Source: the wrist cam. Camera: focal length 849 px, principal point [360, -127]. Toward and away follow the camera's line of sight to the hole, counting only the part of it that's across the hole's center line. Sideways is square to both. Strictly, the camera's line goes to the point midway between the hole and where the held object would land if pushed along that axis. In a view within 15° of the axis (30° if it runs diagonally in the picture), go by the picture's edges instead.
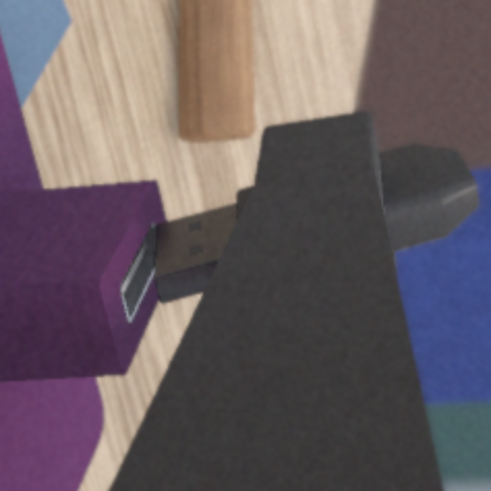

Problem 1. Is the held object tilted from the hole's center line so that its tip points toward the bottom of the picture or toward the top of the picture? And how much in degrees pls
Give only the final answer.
11 degrees down
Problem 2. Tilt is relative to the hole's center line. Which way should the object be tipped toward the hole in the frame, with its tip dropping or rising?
rising
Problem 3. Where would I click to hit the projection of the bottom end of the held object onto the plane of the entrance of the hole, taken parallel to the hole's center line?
[145, 263]
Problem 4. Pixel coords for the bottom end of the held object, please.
[157, 263]
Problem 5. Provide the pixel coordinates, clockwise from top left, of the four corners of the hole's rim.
[152, 225], [160, 254], [129, 318], [121, 287]
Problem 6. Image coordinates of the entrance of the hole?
[141, 270]
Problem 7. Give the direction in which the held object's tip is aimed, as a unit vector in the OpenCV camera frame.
[-0.97, 0.20, -0.16]
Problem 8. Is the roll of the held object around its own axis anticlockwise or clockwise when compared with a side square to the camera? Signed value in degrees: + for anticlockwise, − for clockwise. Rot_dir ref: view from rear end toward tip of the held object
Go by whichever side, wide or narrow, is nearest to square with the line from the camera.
35
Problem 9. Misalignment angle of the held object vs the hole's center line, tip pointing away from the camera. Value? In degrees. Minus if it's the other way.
-14
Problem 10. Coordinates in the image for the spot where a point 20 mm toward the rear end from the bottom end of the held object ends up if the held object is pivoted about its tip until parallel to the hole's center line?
[298, 253]
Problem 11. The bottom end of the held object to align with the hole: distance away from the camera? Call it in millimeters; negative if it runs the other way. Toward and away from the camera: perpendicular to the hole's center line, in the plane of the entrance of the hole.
-1
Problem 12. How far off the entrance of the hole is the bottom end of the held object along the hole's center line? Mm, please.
2 mm
